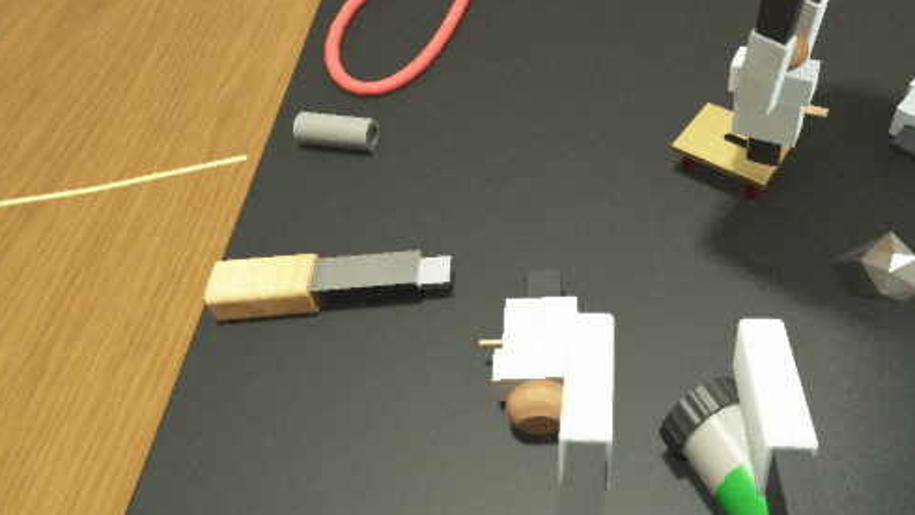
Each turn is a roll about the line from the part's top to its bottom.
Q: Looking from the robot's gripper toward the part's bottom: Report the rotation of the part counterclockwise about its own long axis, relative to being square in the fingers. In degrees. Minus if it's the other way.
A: 11
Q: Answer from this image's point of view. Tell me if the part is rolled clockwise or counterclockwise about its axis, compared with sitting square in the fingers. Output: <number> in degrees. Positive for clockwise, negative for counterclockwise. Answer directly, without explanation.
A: -11
